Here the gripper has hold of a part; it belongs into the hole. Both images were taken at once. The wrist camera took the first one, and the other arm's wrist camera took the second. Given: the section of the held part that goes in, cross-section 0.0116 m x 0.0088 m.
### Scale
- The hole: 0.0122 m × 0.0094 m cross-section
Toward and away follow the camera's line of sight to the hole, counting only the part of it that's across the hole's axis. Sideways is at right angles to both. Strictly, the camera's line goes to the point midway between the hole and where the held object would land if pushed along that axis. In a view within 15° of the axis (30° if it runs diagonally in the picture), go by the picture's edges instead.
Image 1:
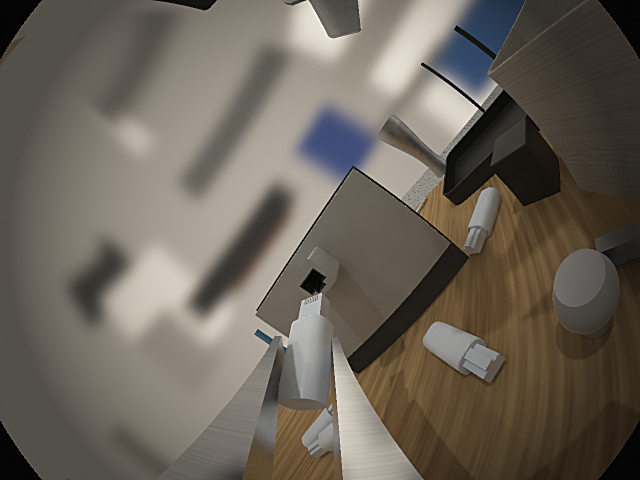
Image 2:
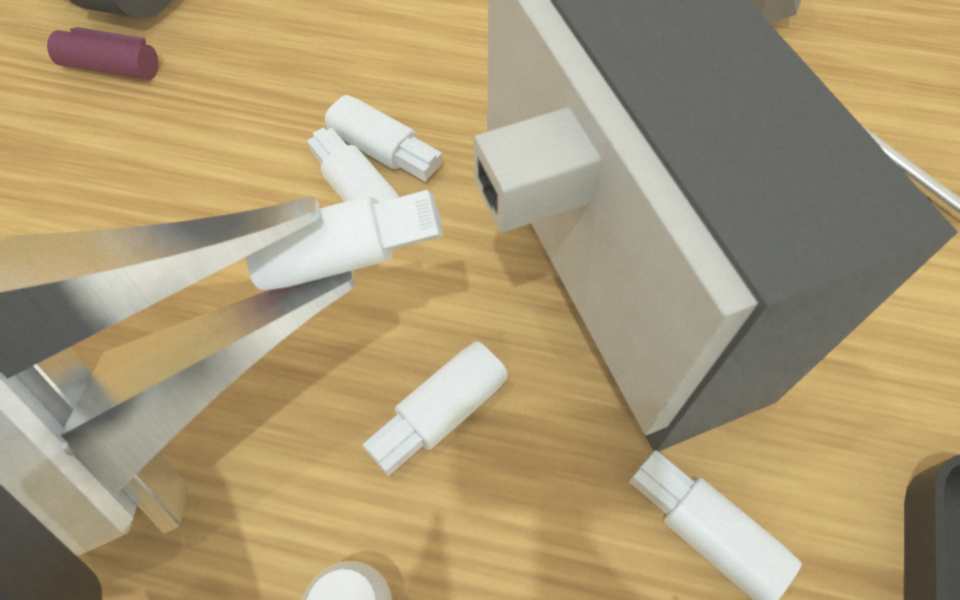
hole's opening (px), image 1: [312, 282]
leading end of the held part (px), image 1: [315, 300]
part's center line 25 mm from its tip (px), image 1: [309, 345]
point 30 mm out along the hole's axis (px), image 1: [299, 309]
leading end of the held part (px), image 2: [435, 213]
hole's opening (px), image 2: [487, 185]
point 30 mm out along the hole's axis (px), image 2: [376, 221]
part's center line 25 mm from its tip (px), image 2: [346, 237]
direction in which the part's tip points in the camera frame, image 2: [0.96, -0.23, -0.14]
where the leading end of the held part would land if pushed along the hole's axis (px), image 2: [486, 197]
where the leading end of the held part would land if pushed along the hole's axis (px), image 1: [320, 288]
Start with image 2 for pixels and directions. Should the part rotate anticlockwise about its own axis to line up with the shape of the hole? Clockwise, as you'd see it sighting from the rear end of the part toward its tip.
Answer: yes
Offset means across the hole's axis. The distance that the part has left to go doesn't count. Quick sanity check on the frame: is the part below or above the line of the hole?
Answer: Below
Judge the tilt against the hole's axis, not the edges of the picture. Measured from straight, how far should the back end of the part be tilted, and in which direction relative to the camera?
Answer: 19°, toward the camera
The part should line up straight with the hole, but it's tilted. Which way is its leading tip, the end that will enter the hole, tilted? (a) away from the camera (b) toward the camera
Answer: b
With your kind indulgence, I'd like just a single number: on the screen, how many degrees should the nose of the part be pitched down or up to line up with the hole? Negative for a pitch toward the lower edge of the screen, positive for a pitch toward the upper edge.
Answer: +3°
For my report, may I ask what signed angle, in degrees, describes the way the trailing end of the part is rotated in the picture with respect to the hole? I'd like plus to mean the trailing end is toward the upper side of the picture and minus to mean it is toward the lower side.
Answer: +3°
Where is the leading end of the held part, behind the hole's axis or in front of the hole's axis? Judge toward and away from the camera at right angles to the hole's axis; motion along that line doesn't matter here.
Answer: behind
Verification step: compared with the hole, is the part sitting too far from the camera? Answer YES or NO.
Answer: YES
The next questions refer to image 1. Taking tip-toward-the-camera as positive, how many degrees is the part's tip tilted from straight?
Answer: 17 degrees
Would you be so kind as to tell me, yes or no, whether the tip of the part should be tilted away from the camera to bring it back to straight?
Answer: Yes
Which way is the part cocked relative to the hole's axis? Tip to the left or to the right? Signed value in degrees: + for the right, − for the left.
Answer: -10
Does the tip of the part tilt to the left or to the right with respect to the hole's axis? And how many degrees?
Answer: left, 10°
